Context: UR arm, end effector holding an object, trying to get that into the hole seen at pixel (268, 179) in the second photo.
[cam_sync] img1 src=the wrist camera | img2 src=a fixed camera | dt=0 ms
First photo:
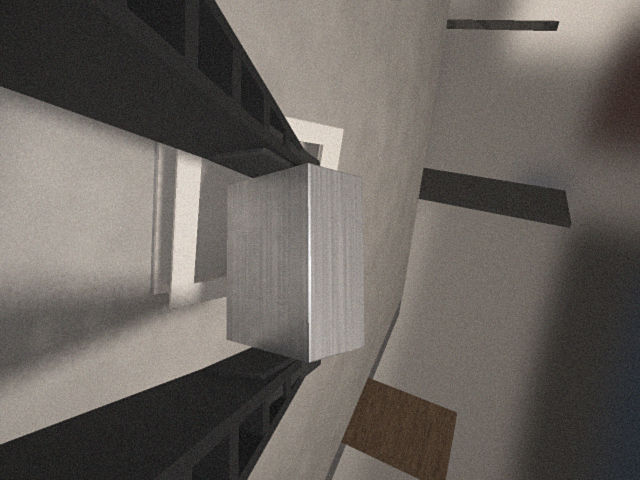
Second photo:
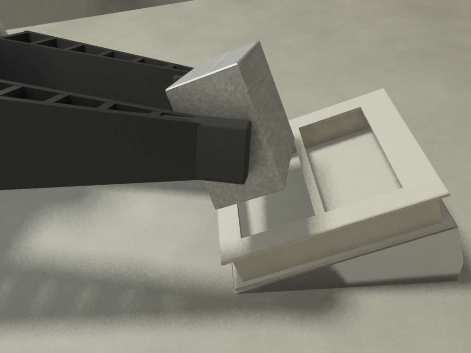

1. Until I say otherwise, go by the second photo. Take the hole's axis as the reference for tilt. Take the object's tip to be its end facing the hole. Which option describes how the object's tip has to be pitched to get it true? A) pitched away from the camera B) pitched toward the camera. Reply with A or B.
A

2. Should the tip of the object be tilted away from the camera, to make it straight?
Yes

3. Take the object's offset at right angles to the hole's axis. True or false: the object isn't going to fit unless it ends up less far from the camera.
False

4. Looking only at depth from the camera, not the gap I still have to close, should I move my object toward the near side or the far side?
Toward the far side.
